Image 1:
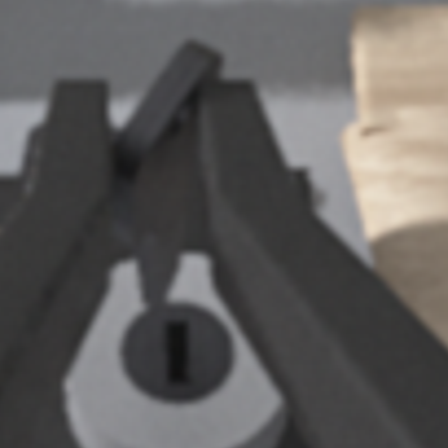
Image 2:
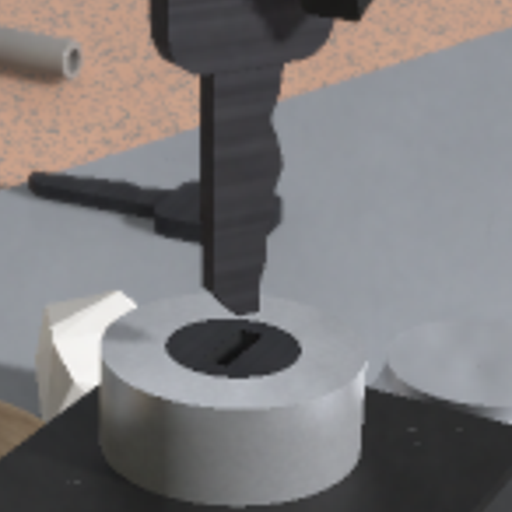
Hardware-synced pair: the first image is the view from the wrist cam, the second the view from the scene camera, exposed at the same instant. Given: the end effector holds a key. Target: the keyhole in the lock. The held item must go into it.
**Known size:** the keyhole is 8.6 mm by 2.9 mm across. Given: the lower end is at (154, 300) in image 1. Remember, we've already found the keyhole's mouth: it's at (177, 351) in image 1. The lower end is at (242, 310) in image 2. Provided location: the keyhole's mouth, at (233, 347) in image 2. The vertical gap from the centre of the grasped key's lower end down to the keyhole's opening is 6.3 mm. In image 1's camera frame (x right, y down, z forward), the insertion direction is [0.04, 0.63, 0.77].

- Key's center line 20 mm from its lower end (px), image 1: (159, 213)
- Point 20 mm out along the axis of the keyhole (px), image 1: (178, 266)
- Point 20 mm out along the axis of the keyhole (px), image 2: (238, 162)
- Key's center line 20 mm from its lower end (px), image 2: (243, 114)
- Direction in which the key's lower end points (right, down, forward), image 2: [-0.04, 0.85, 0.53]
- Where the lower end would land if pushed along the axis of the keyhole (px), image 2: (240, 366)
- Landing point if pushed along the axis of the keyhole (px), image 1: (154, 325)
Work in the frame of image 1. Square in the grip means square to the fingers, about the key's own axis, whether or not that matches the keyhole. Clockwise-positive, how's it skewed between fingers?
+32°
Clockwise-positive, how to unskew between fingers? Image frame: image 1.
-32°
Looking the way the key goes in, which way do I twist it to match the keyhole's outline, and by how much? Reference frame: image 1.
Counterclockwise, 32°
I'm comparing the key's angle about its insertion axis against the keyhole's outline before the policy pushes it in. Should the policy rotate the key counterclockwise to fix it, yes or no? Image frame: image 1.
Yes.
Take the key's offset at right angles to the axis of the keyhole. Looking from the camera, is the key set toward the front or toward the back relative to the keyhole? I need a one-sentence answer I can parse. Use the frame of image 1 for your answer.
It is set toward the back.
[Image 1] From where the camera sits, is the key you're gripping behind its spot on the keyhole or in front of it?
Behind
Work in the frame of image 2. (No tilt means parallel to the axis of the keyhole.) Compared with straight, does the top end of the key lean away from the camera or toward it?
away
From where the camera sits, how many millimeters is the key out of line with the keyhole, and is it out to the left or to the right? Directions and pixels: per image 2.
0.8 mm, to the right
